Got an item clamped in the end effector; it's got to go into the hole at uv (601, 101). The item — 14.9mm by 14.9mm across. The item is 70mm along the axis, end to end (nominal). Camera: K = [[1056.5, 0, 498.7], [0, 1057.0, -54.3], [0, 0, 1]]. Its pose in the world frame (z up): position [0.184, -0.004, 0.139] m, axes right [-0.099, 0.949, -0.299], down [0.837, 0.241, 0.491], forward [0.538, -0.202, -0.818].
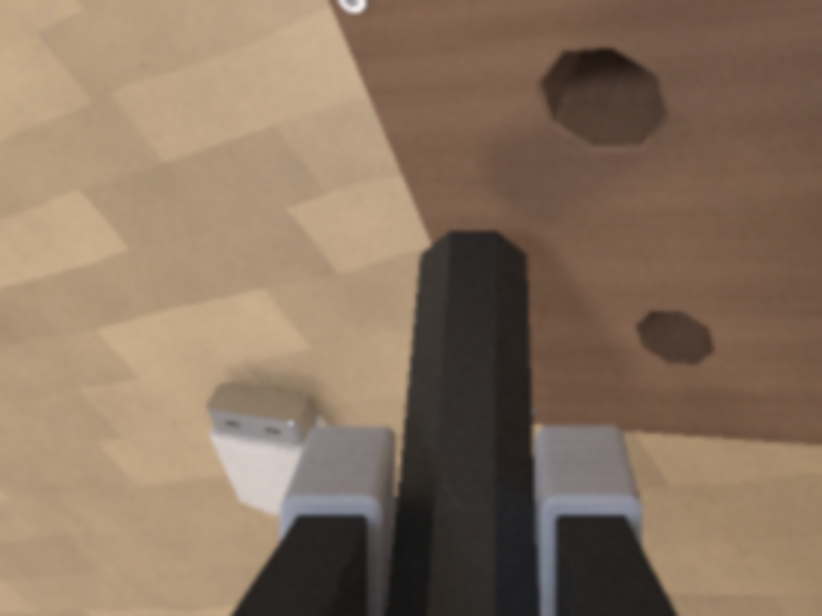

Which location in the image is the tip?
x=473, y=271
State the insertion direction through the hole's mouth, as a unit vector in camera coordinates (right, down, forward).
[0.30, -0.49, 0.82]
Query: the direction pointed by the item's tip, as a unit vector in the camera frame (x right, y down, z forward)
[0.00, -0.44, 0.90]
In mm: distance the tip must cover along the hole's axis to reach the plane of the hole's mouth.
11.8 mm
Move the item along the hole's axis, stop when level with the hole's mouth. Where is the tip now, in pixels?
x=499, y=211
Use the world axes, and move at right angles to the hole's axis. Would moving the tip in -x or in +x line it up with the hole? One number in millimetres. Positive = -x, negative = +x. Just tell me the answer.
25.9
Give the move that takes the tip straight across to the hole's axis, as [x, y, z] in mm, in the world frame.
[-25.9, 11.7, 0.0]
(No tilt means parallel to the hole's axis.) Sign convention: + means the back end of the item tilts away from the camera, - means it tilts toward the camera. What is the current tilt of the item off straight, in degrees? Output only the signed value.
-9
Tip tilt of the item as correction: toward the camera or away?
As correction, the tip should be tilted 9° toward the camera.
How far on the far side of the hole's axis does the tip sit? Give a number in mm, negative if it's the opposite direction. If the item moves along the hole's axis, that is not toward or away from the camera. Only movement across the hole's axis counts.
27.4
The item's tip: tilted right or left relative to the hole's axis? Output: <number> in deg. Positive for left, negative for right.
16
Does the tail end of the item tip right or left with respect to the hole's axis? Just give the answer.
Right
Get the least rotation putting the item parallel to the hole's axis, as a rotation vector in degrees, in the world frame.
[17, 6, 0]
